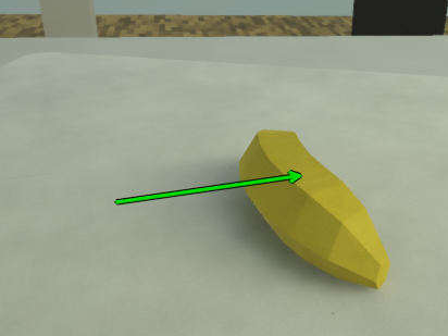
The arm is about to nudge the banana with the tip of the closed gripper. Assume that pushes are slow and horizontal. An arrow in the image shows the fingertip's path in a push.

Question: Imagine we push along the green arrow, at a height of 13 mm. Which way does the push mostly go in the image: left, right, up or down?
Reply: right

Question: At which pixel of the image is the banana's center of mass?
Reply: (296, 190)

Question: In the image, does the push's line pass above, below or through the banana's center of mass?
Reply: Above it

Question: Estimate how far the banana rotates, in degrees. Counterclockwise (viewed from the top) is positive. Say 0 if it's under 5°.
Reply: -26
